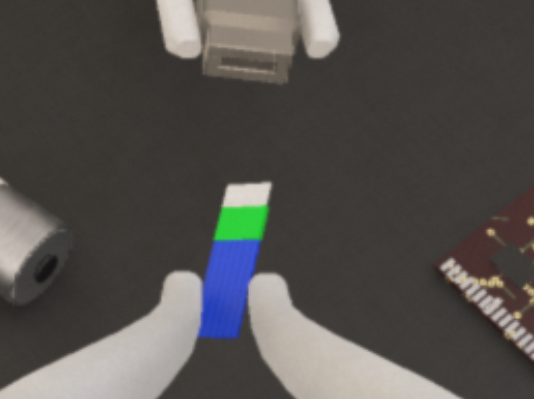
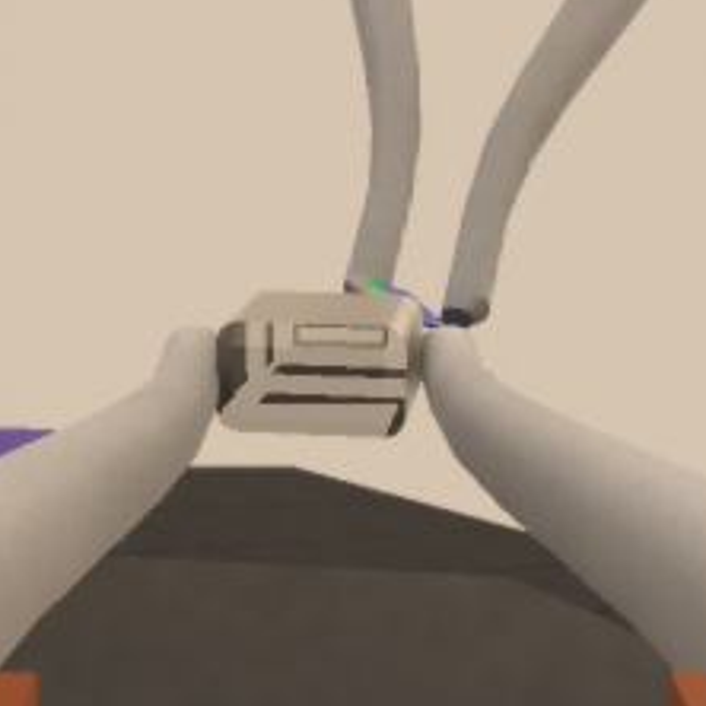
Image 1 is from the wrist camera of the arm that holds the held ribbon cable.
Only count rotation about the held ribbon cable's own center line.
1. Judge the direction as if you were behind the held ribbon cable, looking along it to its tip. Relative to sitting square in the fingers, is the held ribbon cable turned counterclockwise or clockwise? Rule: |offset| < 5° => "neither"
counterclockwise
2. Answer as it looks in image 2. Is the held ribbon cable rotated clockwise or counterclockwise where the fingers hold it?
clockwise
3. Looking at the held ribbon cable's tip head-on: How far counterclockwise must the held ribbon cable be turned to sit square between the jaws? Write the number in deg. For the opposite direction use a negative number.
+30.4
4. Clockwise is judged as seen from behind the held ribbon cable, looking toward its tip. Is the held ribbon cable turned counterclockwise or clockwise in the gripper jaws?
counterclockwise
